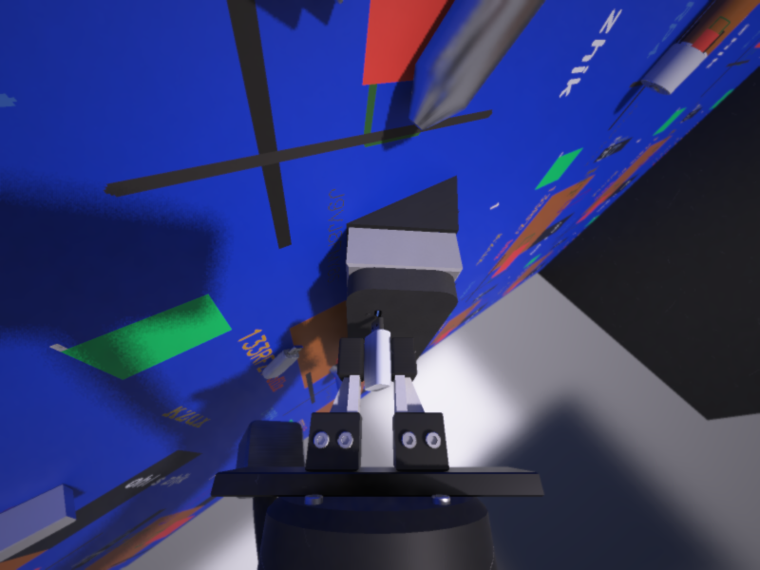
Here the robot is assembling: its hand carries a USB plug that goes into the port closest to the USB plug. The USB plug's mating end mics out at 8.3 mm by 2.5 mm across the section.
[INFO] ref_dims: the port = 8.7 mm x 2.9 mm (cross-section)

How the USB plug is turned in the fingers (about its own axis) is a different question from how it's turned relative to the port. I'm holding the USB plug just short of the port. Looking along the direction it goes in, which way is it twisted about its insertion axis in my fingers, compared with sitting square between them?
Clockwise

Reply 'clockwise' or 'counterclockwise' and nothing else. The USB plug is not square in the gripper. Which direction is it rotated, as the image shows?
clockwise

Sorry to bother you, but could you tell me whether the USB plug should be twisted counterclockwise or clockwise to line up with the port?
Counterclockwise

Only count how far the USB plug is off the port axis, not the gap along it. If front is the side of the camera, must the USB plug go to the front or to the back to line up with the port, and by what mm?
To the front, 1.8 mm.

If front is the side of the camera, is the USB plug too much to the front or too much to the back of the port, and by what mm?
Too much to the back, 1.8 mm.
